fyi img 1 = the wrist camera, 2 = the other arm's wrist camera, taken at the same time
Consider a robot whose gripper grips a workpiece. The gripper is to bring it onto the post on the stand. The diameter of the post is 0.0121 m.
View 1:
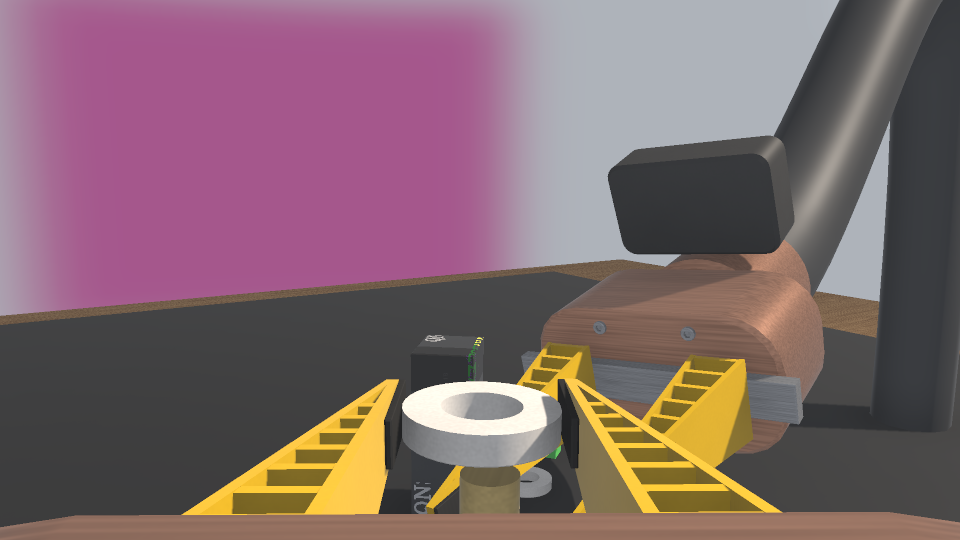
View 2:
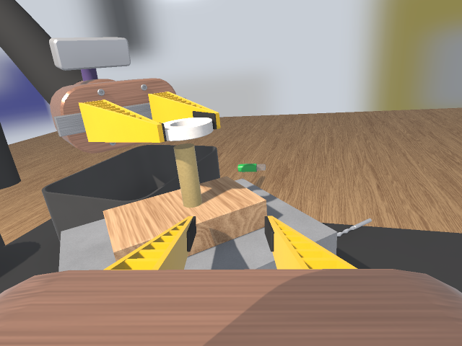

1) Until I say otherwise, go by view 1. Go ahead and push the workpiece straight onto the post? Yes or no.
No. Shift the workpiece 1.8 mm right and 1.6 mm to the near side. Then slide it straight on.
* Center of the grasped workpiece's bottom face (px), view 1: (481, 435)
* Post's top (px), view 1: (490, 473)
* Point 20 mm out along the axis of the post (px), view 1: (491, 376)
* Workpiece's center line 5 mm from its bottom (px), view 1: (482, 411)
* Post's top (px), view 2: (183, 146)
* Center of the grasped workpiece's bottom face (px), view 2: (186, 133)
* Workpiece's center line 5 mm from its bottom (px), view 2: (184, 125)
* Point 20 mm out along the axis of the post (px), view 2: (178, 112)
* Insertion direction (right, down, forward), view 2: [0.09, 0.93, 0.35]
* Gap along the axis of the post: 7.4 mm
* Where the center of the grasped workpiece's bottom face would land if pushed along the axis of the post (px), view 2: (187, 145)
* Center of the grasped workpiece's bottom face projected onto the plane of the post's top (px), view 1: (481, 470)
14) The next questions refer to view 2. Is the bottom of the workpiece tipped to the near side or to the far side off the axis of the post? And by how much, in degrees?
0 degrees
